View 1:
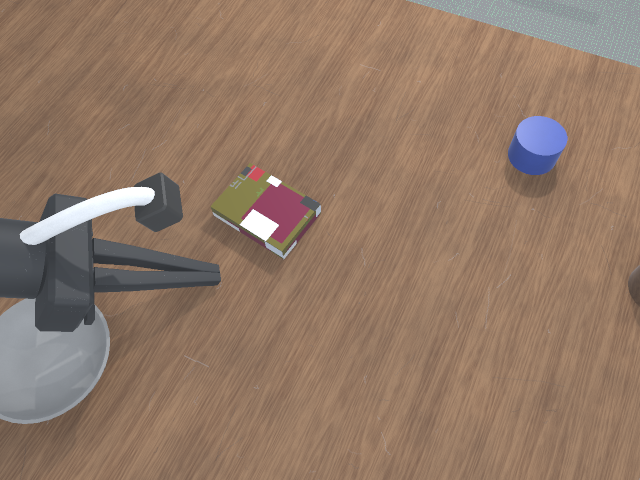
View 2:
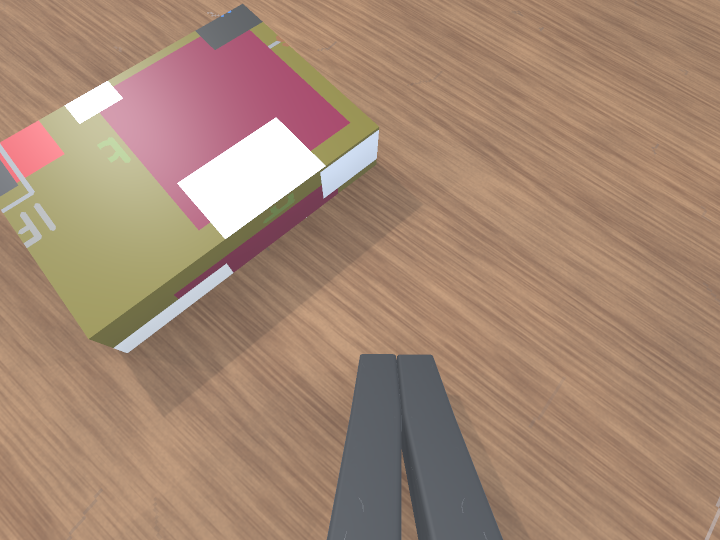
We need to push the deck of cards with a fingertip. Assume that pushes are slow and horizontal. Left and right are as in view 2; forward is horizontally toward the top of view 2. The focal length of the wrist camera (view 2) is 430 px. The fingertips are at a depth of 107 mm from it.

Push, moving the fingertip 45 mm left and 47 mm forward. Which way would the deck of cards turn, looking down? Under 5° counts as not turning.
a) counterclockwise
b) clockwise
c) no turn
c
